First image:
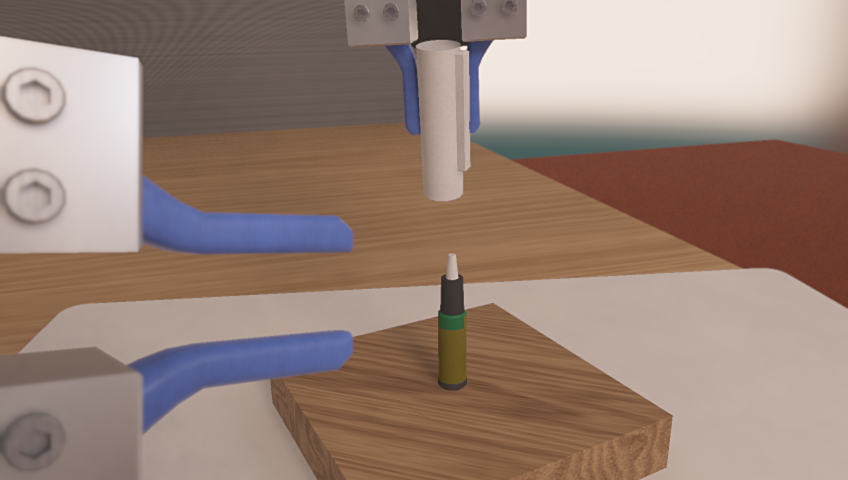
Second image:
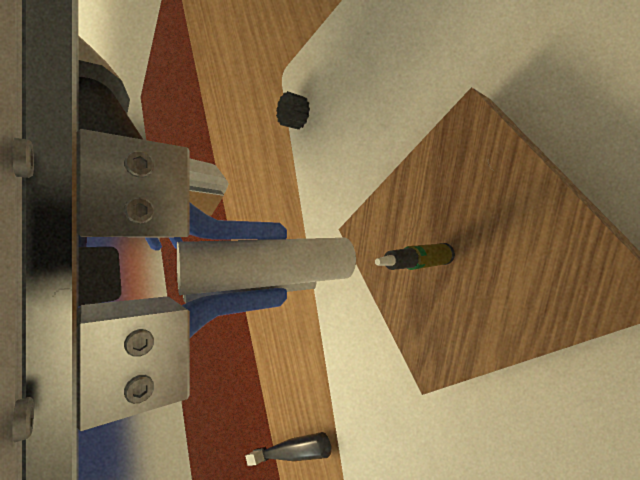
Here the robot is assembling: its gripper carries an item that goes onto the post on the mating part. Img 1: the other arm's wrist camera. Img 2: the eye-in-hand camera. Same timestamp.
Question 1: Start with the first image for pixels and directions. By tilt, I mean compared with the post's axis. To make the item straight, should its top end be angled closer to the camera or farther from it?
It should be angled farther from the camera.
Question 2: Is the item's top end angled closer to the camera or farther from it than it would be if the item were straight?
It's angled closer to the camera.
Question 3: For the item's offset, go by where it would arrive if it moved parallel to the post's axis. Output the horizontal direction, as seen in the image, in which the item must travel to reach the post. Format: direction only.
right
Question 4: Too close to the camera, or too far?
Too far.
